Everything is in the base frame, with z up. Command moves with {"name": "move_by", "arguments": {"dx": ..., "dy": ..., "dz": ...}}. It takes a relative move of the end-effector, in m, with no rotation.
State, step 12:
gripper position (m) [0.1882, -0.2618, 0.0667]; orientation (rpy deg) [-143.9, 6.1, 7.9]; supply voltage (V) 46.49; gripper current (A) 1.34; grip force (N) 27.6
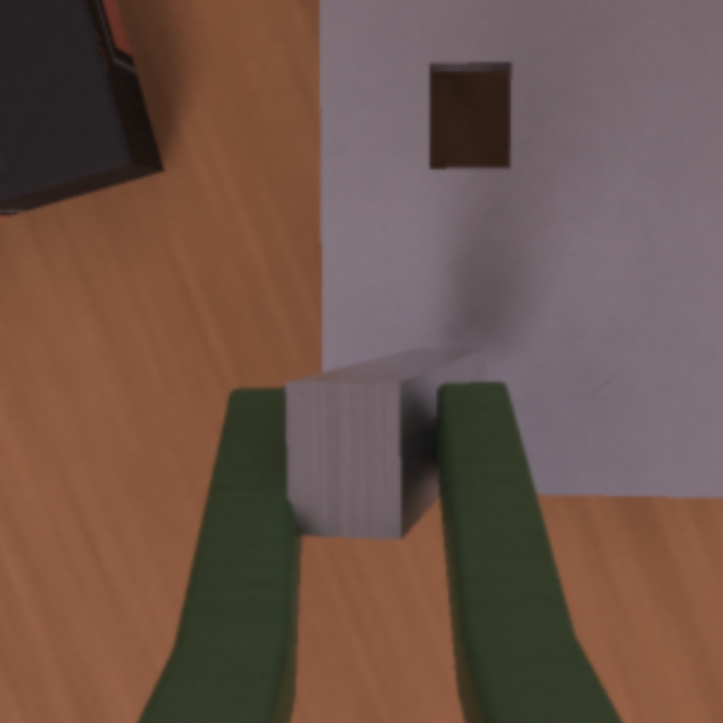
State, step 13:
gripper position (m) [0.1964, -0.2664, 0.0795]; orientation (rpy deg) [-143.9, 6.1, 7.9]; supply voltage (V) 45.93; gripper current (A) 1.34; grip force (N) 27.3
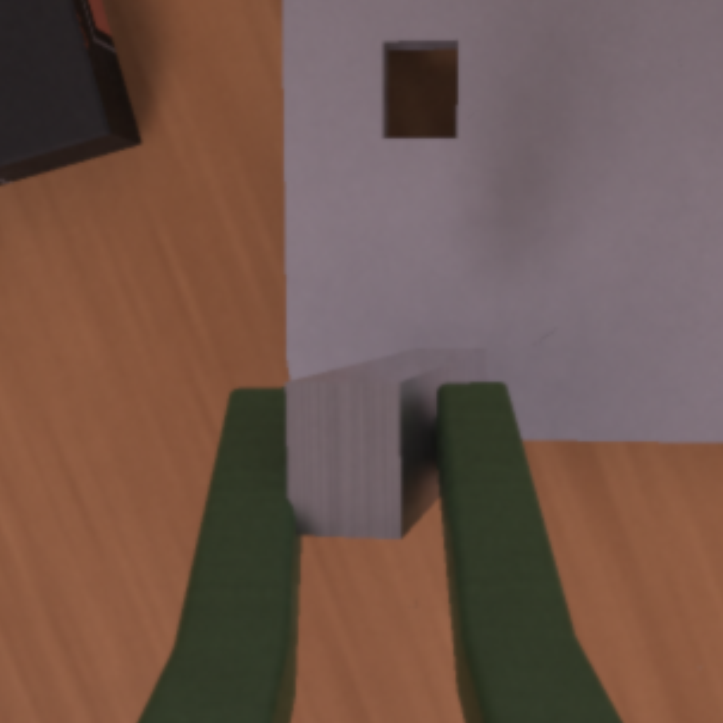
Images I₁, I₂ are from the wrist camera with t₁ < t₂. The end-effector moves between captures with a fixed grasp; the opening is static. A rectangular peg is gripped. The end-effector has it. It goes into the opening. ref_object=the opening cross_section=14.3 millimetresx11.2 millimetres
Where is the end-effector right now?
[0.1964, -0.2664, 0.0795]
